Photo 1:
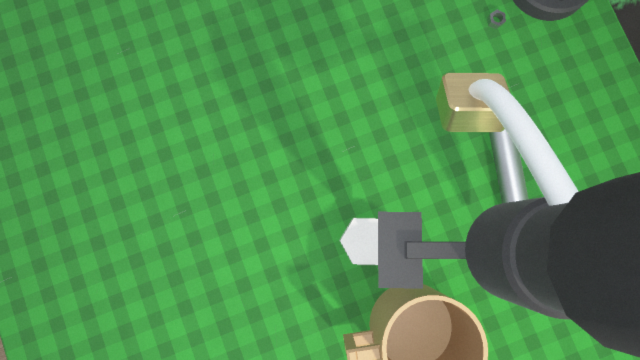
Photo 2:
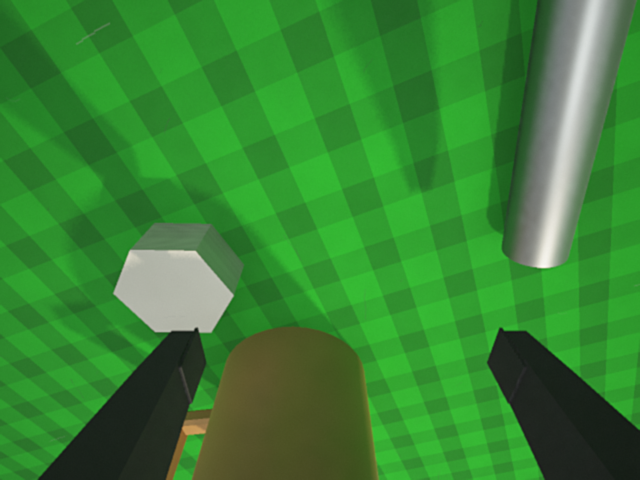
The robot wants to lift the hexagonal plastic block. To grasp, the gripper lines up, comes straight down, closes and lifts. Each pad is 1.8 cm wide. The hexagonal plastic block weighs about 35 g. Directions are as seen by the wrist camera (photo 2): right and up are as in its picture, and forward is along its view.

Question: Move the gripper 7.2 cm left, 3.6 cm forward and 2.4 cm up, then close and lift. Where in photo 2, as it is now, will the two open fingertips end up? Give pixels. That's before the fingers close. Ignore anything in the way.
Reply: (72, 268) and (297, 268)

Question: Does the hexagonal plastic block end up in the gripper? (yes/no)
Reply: yes
